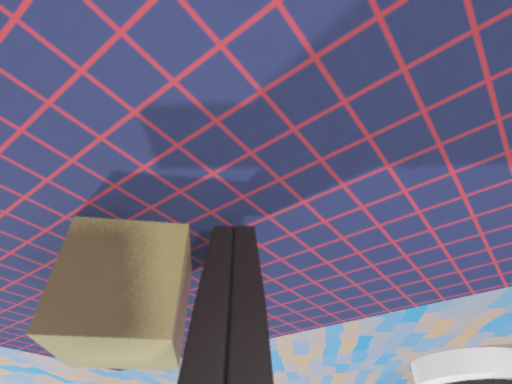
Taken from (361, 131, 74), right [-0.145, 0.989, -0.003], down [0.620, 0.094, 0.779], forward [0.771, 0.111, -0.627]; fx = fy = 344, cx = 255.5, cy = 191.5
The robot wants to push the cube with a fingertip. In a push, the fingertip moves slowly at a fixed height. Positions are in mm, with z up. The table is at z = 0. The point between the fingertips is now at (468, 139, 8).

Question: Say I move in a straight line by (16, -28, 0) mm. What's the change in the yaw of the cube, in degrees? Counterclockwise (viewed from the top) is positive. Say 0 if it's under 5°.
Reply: 20
